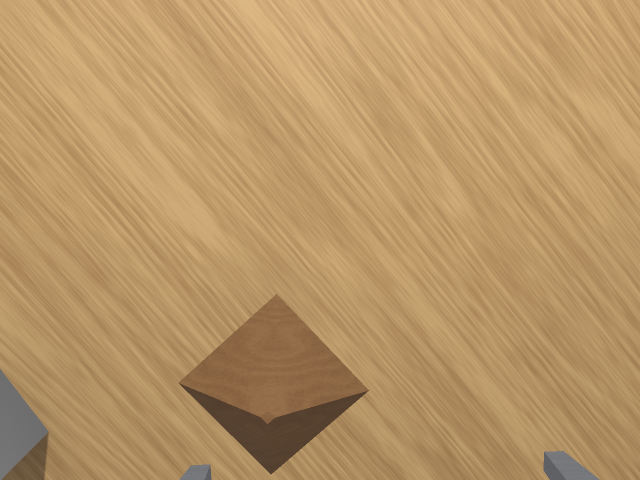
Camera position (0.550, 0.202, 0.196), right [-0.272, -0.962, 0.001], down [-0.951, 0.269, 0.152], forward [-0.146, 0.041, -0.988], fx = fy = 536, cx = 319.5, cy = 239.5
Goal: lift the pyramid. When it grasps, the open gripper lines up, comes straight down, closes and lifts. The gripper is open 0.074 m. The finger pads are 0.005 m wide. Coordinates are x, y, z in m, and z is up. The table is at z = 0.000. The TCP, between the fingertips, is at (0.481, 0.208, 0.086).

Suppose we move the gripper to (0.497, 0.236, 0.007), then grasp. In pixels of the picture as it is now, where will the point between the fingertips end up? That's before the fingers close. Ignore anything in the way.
(270, 326)

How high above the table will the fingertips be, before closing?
0.007 m

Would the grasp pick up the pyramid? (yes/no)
no

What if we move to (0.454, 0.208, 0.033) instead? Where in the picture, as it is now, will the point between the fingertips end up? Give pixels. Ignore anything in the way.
(381, 448)

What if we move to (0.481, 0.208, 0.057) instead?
(366, 407)
